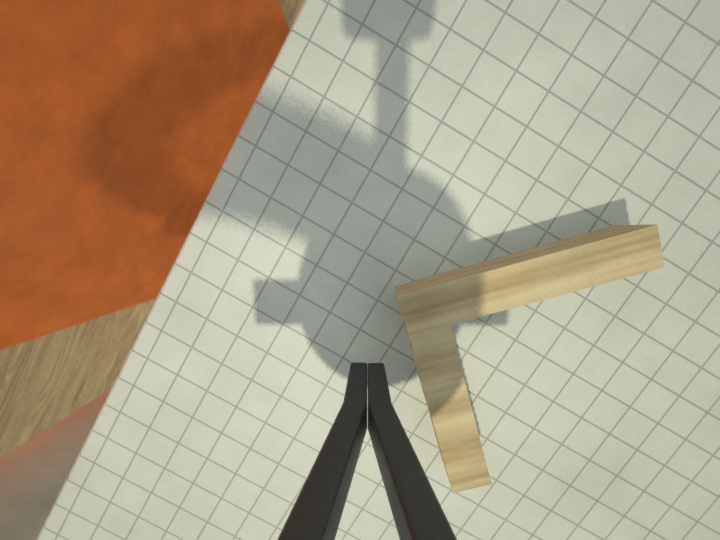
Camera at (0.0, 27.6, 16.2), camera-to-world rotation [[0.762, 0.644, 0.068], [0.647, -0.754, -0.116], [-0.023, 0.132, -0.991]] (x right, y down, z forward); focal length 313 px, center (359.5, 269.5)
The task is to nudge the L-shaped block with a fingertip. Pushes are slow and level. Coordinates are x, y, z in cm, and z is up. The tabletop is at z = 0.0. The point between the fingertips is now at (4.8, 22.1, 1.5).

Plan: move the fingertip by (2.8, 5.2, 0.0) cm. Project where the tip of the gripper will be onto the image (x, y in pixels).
(483, 335)

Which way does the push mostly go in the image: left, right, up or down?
right

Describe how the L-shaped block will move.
It slides along with almost no turn.
